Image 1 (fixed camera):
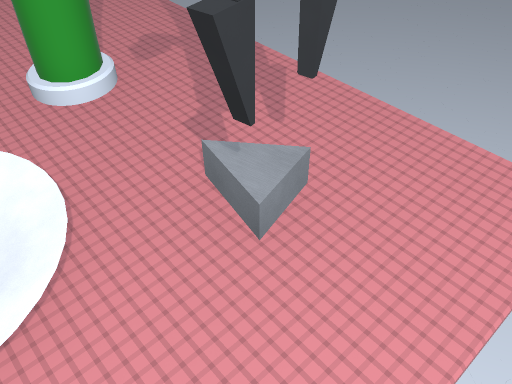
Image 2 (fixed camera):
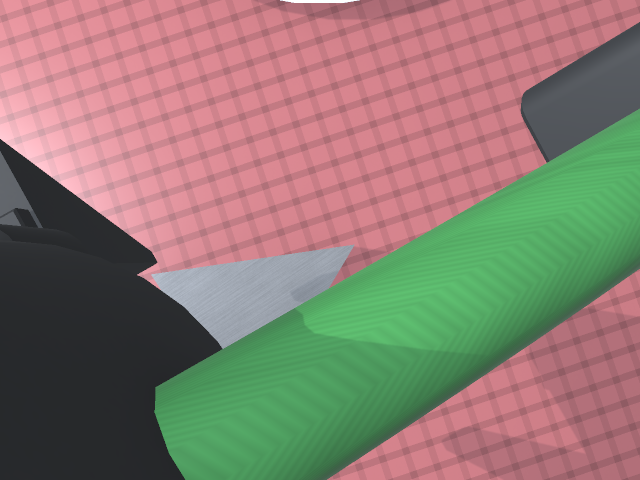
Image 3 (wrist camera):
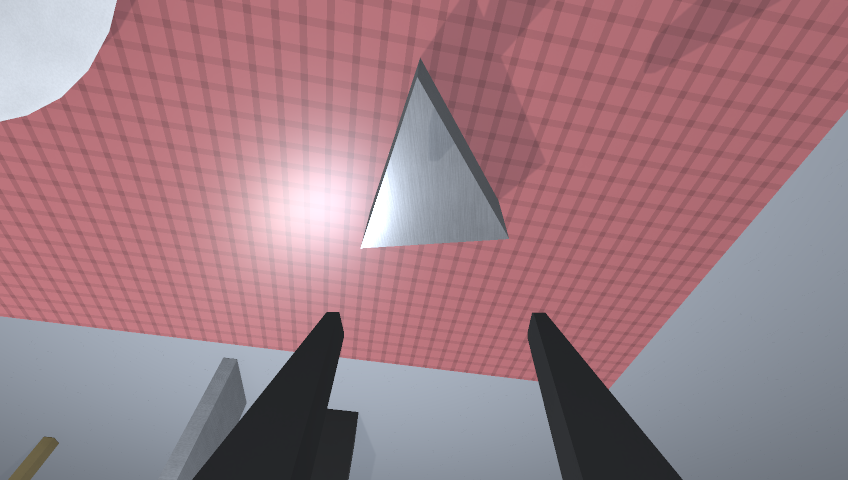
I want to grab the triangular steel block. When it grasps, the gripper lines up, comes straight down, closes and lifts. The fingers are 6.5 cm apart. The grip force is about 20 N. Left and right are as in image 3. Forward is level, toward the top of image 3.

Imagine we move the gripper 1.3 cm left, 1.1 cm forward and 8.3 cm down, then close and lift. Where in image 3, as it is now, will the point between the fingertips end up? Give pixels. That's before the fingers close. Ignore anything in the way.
(410, 180)

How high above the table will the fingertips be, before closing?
1.1 cm

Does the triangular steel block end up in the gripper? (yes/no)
no
